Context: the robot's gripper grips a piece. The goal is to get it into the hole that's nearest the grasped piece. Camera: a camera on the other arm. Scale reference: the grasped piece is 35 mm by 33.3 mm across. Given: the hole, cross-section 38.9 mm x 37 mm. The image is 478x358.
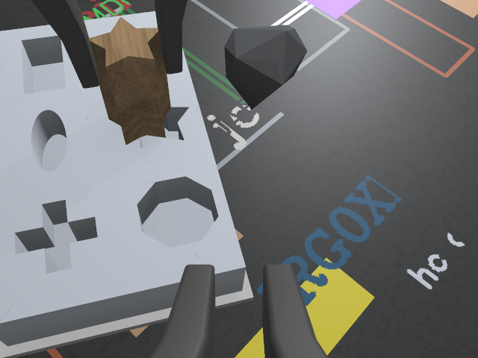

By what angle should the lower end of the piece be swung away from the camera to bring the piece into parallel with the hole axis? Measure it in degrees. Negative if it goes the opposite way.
+2
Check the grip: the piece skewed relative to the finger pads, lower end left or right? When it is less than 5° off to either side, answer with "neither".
neither
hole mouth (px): [157, 121]
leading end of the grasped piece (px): [141, 121]
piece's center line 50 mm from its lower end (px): [127, 51]
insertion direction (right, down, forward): [-0.05, 0.54, 0.84]
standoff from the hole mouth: 1.7 mm
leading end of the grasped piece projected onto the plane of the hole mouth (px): [142, 123]
